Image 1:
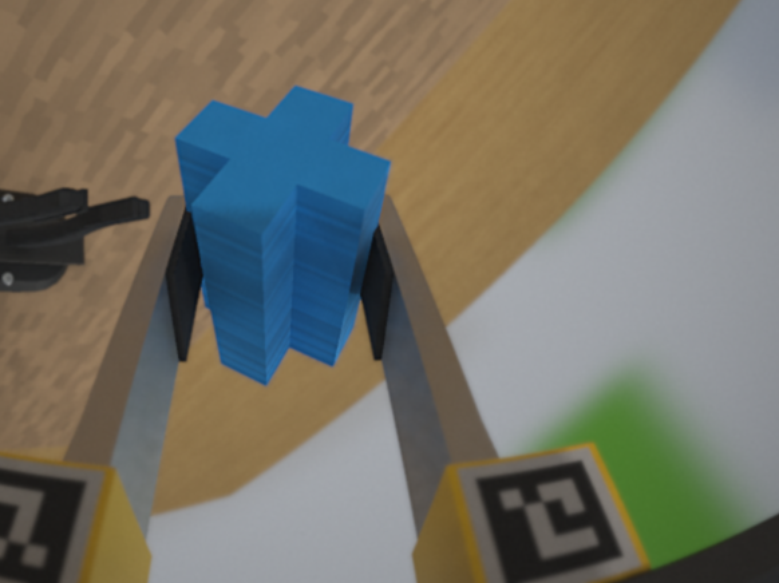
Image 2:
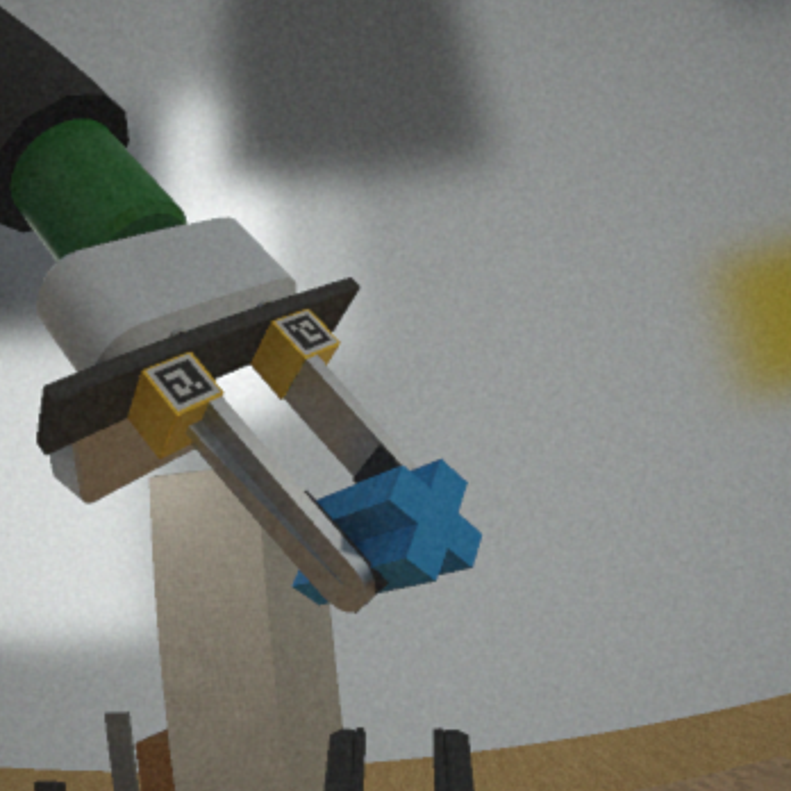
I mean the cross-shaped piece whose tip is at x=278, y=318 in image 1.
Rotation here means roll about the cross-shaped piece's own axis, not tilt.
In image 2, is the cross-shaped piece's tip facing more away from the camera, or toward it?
toward
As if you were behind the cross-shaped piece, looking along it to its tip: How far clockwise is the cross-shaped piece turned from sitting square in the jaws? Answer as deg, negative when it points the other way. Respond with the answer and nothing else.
+28.0
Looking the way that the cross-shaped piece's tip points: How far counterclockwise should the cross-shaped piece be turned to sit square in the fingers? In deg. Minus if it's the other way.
+28.0
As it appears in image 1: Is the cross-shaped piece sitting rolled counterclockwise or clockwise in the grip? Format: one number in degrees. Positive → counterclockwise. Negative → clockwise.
-28.0
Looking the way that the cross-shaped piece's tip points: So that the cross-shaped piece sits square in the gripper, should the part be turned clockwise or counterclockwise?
counterclockwise
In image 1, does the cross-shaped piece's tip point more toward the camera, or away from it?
away
